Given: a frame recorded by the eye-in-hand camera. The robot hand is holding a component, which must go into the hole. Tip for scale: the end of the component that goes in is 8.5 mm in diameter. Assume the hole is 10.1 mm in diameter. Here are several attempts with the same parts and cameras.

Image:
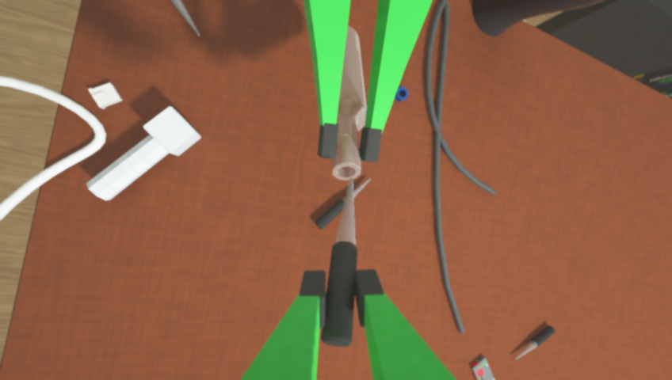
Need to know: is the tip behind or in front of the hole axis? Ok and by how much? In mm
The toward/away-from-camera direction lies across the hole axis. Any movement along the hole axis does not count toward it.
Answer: 9.4 mm in front

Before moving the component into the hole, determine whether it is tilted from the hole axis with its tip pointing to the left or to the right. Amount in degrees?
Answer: 6 degrees right

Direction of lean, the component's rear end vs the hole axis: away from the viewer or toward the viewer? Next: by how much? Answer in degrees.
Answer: 7 degrees toward

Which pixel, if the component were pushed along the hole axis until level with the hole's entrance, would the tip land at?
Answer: (350, 161)

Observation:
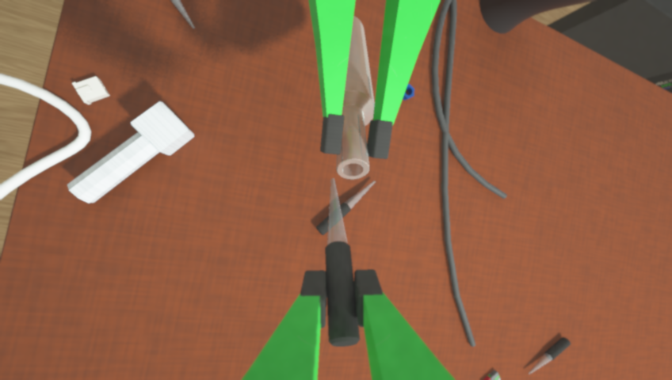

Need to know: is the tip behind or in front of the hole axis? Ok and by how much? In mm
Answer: 4.5 mm behind

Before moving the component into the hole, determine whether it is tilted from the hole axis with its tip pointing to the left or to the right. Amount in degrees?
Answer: 3 degrees left

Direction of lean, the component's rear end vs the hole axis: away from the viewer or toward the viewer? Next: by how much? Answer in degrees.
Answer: 6 degrees toward

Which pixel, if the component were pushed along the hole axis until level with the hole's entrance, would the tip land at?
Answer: (332, 176)

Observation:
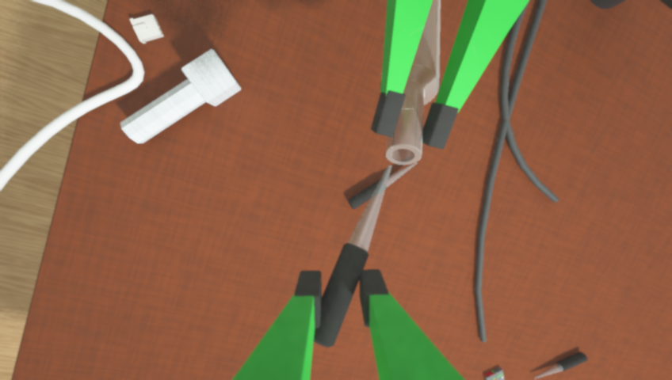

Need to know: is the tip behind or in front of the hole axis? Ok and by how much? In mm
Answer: 3.9 mm in front

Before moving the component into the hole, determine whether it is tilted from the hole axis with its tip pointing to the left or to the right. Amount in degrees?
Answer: 15 degrees right

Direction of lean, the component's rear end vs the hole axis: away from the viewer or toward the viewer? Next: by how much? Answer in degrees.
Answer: 7 degrees away

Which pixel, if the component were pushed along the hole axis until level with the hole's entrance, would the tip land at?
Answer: (391, 149)
